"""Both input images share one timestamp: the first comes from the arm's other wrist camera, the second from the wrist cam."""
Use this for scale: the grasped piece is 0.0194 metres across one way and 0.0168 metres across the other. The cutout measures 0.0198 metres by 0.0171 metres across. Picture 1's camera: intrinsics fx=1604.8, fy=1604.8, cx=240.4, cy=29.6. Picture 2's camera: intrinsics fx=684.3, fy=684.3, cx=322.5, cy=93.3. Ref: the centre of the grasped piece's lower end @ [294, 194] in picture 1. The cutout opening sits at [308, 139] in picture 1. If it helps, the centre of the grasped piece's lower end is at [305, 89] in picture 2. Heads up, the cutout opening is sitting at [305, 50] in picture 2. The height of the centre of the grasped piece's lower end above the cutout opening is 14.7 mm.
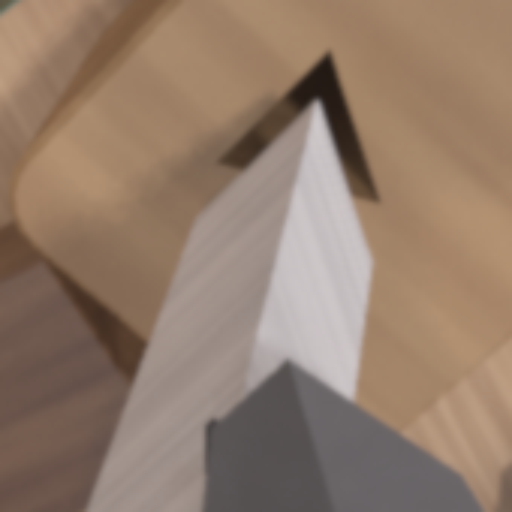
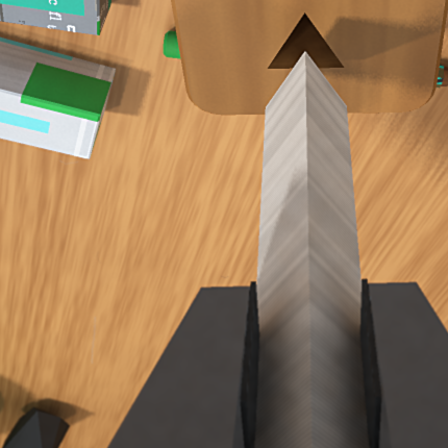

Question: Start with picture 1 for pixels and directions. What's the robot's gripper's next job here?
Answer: It's lined up and straight, so guide it straight in.
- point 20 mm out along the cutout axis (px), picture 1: [289, 216]
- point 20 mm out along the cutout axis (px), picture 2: [306, 104]
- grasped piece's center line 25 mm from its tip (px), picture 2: [307, 168]
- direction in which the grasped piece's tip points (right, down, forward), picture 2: [-0.03, -0.66, 0.75]
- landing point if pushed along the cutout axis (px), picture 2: [305, 50]
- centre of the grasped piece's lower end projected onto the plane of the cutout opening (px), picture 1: [308, 139]
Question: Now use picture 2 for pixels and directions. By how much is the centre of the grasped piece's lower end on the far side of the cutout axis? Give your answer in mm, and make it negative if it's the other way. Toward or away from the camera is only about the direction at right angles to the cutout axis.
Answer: 0
